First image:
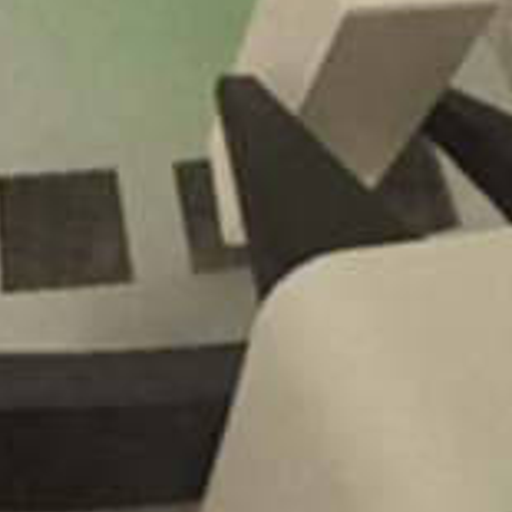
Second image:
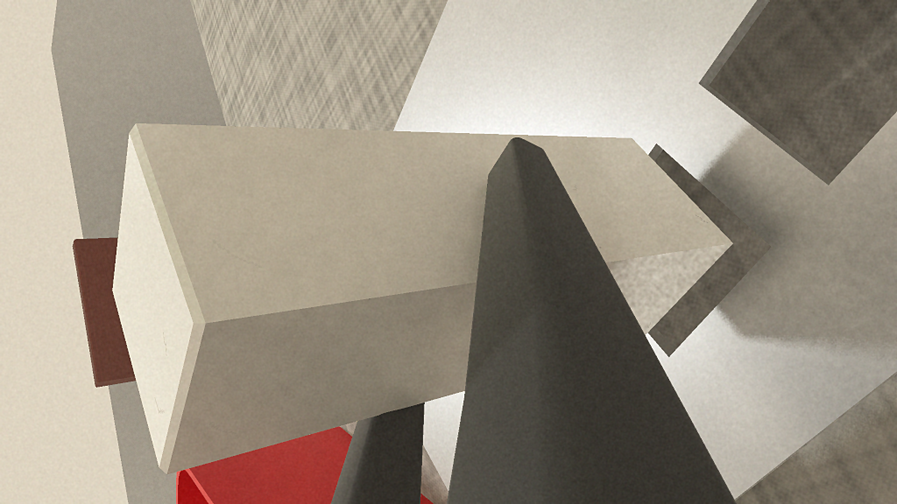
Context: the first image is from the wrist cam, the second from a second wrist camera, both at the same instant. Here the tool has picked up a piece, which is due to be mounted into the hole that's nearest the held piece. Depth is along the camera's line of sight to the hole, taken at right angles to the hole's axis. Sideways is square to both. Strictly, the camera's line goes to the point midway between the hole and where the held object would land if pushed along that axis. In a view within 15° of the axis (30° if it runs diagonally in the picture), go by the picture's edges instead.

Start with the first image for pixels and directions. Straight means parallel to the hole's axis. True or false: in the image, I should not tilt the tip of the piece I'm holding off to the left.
False
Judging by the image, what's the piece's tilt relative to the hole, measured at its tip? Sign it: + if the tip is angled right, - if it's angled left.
2°
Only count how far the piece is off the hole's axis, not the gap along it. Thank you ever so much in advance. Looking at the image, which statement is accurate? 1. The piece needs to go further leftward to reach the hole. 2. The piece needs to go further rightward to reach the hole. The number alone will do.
1
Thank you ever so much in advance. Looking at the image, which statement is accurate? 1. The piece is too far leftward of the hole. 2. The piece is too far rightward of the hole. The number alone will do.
2
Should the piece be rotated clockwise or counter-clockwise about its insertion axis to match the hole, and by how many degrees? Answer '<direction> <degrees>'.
counter-clockwise 3
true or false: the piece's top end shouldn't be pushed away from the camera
false
